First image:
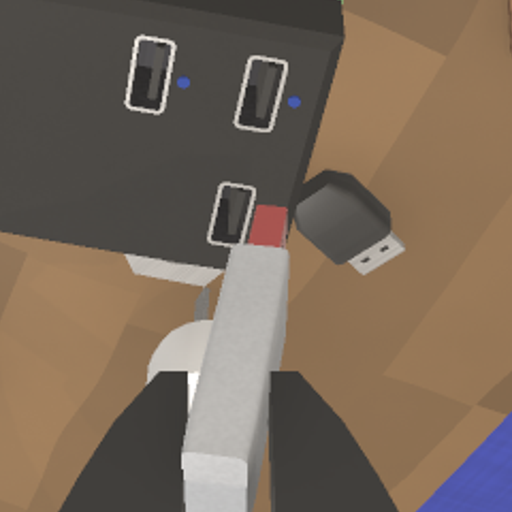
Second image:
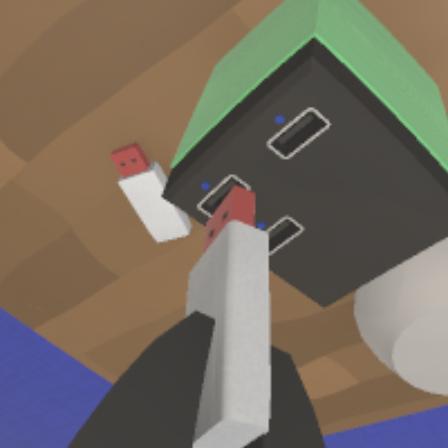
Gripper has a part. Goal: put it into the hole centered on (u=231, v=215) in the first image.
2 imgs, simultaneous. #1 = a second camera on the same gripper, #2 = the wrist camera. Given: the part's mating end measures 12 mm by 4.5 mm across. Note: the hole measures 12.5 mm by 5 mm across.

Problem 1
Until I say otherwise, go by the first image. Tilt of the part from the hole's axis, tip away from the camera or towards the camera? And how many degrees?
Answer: Away, 1°
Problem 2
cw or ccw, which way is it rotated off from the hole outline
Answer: ccw
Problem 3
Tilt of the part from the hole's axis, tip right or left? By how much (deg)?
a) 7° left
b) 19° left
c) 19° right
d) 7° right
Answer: d
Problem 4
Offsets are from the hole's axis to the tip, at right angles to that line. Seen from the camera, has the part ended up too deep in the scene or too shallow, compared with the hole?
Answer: Too shallow
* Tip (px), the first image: [271, 236]
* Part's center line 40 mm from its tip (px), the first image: [226, 444]
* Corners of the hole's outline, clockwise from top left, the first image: [223, 184], [253, 189], [238, 245], [210, 240]
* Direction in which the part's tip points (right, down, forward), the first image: [0.16, -0.54, 0.83]
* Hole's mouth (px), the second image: [298, 134]
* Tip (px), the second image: [230, 208]
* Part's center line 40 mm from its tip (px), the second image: [222, 392]
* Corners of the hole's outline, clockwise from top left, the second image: [269, 144], [311, 109], [327, 124], [285, 157]
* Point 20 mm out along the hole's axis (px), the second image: [291, 188]
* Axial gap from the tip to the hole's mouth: 18.6 mm
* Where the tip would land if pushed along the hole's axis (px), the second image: [243, 156]
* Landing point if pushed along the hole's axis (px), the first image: [271, 161]
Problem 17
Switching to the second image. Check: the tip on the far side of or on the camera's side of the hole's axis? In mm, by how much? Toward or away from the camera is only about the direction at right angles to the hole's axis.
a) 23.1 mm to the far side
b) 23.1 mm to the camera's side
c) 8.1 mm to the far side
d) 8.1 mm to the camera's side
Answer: c
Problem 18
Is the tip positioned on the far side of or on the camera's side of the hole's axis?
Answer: Far side
